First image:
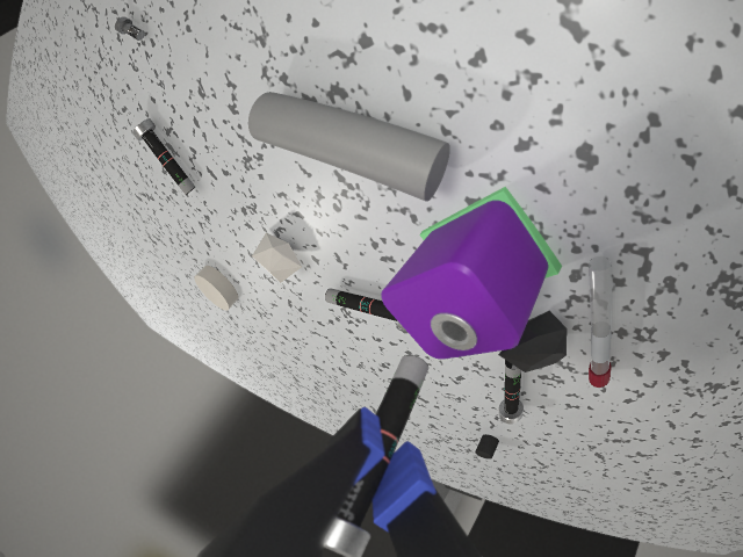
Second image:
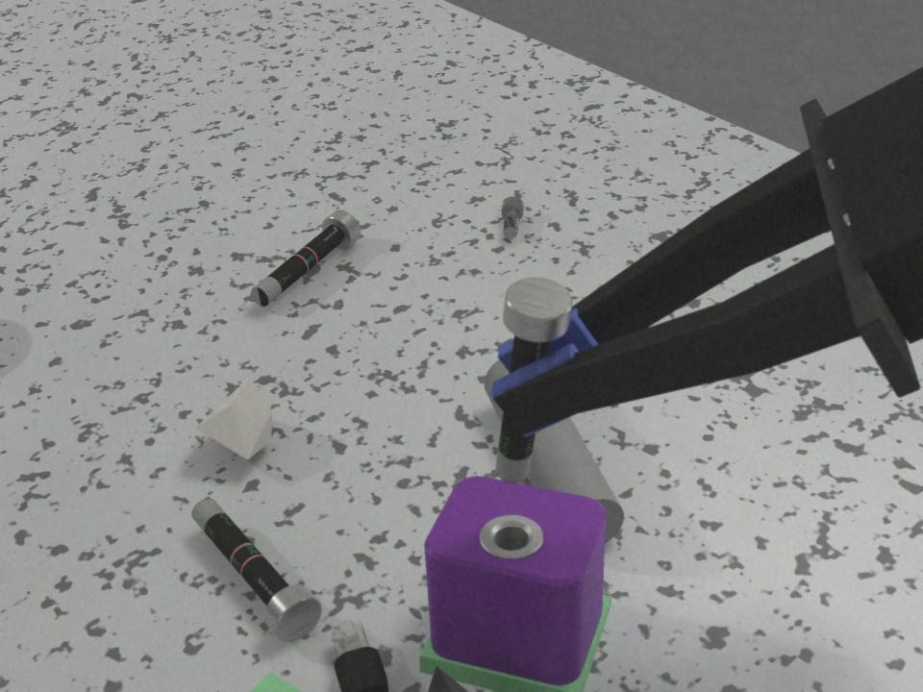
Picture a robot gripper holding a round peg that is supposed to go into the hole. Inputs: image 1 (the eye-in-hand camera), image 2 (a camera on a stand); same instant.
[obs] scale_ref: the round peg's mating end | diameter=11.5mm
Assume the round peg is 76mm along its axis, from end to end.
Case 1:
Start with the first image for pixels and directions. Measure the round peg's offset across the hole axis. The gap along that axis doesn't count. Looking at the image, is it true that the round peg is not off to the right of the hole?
Yes

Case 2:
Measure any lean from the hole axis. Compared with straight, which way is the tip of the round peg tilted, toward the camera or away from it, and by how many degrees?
Away from the camera, 5°

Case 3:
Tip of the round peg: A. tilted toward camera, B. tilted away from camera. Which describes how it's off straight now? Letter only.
B

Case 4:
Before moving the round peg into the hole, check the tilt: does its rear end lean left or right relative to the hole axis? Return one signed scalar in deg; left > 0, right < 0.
-9

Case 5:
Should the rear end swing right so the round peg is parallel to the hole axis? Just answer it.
No

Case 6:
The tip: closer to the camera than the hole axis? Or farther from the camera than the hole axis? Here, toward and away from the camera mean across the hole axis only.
Closer

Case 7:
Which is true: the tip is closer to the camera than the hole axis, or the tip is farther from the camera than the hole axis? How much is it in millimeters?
2.0 mm closer

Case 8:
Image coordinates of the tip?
(414, 364)

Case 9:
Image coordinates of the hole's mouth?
(452, 333)

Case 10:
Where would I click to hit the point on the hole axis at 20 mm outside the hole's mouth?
(431, 368)

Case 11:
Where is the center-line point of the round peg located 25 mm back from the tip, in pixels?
(391, 417)

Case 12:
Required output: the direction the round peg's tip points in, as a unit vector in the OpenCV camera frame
[0.39, -0.64, 0.66]

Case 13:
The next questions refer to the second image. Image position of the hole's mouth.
(511, 535)

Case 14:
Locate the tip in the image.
(512, 470)

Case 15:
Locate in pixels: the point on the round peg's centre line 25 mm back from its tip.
(520, 418)

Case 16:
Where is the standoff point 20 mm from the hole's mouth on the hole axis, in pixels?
(510, 491)

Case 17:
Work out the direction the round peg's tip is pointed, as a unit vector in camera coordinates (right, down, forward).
[-0.08, 0.74, 0.66]

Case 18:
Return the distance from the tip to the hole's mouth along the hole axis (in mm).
23.6

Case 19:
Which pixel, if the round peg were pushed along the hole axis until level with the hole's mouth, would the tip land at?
(513, 522)

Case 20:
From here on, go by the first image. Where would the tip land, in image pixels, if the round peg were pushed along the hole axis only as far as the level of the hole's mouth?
(441, 323)

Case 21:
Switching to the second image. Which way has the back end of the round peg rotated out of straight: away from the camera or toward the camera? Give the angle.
Toward the camera, 8°

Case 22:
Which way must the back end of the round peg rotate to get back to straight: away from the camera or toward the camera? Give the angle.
Away from the camera, 8°
